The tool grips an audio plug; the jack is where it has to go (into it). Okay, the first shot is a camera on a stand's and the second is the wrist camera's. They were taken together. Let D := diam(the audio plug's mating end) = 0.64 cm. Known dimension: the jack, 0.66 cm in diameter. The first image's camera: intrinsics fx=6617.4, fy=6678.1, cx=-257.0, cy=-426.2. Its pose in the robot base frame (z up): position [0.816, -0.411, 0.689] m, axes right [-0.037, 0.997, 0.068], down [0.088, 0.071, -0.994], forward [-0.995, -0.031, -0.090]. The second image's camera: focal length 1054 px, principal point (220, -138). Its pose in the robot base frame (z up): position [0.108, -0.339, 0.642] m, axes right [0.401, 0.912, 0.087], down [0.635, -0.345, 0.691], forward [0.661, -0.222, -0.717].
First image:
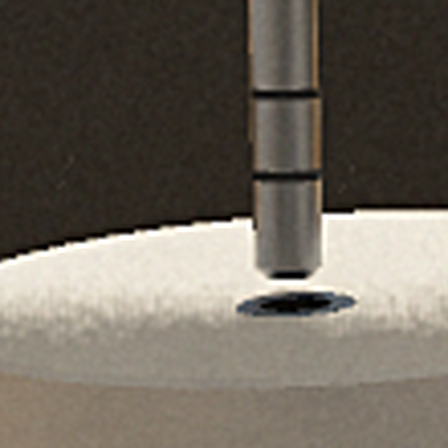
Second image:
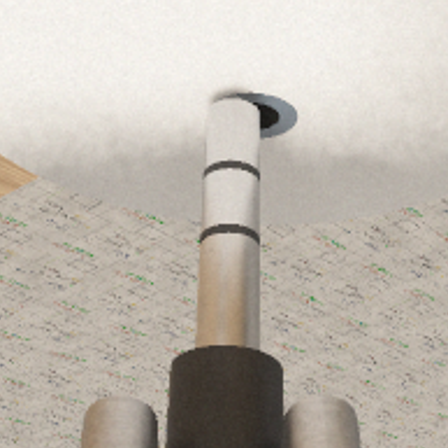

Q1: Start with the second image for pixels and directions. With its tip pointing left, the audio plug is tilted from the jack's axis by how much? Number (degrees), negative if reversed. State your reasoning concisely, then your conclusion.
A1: Tip at (233, 108)
30 mm back along its center line: (226, 369)
If it were straight, that would be at (223, 380)
The difference has a component of 2.7 px right
At about 10.23 px/mm, that's 2.7 / 10.23 = 0.3 mm
Its rear end leans asin(0.3 / 30) = 1° that way, so its tip points left
Answer: 1
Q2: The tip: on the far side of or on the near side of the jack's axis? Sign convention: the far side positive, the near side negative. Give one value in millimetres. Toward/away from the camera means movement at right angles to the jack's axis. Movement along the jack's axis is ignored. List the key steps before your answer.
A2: The second image: tip at (233, 108), jack at (252, 116)
The first image: tip at (288, 276), jack at (296, 304)
Let g be the gap along the axis, d the offset away from the second image's camera, and s the offset to the right in the second image
s ≈ -2.4 mm
In the second image it looks -0.9 mm out along the axis: 0.87 g + 0.49 d + 0.01 s = -0.9
In the first image it looks 2.6 mm out along the axis: 0.98 g - 0.18 d - 0.07 s = 2.6
Solving: g = 1.6 mm, d = -4.7 mm
Answer: -4.7
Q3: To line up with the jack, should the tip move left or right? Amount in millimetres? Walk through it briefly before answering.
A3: Tip at (233, 108), jack at (252, 116)
Gap along the axis ≈ 1.6 mm
Pushed straight in, it lands at (233, 96)
Its miss has a component of 19.6 px left
Scale that way ≈ 8.3 px/mm
Offset = 19.6 / 8.3 = 2.4 mm
Answer: Right, 2.4 mm
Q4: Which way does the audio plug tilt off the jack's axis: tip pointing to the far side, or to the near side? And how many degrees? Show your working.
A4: If it were straight, the audio plug would be seen about 60° from end-on
It's seen about 55° from end-on
Its rear end leans 60 - 55 = 5° to the near side, so its tip points to the far side
Answer: Far side, 5 degrees
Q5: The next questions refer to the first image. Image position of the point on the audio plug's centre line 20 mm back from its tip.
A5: (283, 59)
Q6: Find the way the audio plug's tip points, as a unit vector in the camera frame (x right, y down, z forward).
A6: [0.02, 1.00, 0.01]
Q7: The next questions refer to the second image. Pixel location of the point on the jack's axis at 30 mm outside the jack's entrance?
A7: (247, 378)
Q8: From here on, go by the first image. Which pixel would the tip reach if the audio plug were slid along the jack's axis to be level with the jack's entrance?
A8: (290, 293)
